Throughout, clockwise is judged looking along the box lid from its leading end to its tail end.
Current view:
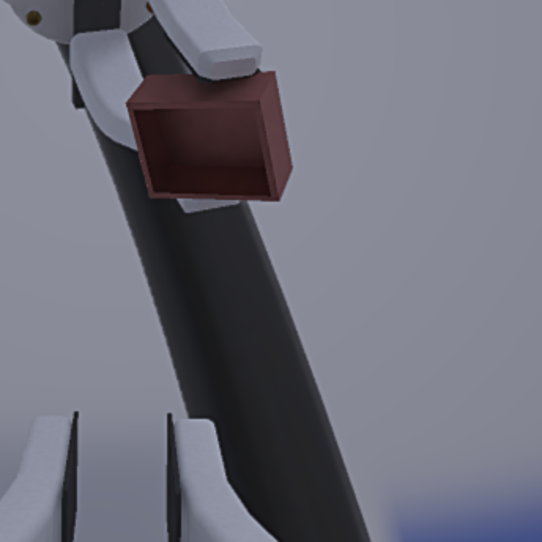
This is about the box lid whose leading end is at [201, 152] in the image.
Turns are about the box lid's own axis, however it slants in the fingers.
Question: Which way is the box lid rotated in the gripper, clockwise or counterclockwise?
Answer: Counterclockwise
